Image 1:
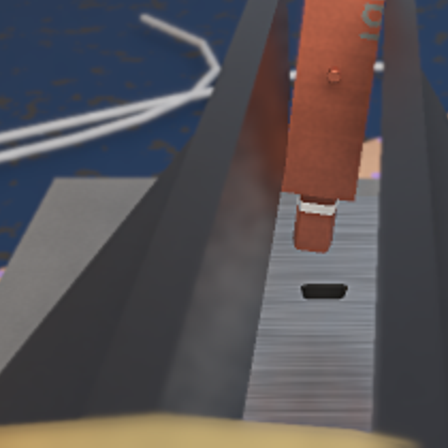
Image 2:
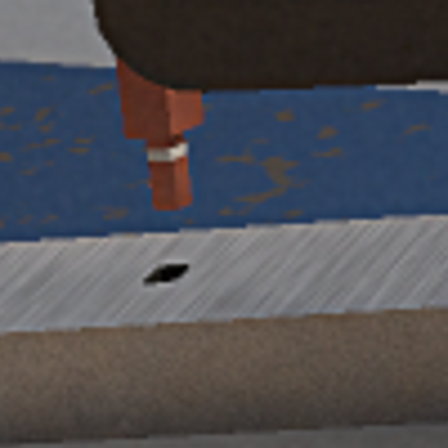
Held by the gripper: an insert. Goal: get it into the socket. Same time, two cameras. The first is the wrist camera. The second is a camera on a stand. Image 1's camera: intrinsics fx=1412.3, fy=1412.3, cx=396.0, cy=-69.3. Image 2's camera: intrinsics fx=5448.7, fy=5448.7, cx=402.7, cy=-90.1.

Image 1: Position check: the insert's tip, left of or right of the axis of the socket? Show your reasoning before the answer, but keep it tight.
Leading end at (311, 246), socket at (324, 291)
Gap along the axis ≈ 8.3 mm
Pushed straight in, it lands at (312, 302)
Its miss has a component of 11.8 px left
Scale that way ≈ 7.46 px/mm
Offset = 11.8 / 7.46 = 1.6 mm
Final answer: left

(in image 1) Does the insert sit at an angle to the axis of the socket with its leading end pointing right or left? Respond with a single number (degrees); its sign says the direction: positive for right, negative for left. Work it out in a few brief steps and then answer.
Leading end at (311, 246)
30 mm back along its center line: (340, 33)
If it were straight, that would be at (307, 30)
The difference has a component of 33.1 px right
At about 7.93 px/mm, that's 33.1 / 7.93 = 4.2 mm
Its top leans asin(4.2 / 30) = 8° that way, so its leading end points left
Final answer: -8

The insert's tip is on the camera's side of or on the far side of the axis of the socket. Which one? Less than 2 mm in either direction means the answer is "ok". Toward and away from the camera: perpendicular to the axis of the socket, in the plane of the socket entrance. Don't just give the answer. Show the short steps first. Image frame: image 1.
Image 1: leading end at (311, 246), socket at (324, 291)
Image 2: leading end at (174, 206), socket at (167, 274)
Let g be the gap along the axis, d the offset away from image 1's camera, and s the offset to the right in image 1
s ≈ -1.6 mm
In image 1 it looks 5.8 mm out along the axis: 0.87 g + 0.49 d = 5.8
In image 2 it looks 2.1 mm across the axis (right is positive): -0.94 d + 0.33 s = 2.1
Solving: g = 8.2 mm, d = -2.8 mm
Final answer: camera's side
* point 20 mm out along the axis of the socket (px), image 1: (322, 155)
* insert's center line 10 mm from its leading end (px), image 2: (163, 118)
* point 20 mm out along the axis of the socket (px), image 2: (136, 104)
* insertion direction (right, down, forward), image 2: [0.16, 0.96, 0.23]
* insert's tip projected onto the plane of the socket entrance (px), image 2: (186, 276)

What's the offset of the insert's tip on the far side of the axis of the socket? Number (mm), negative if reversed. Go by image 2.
-2.4
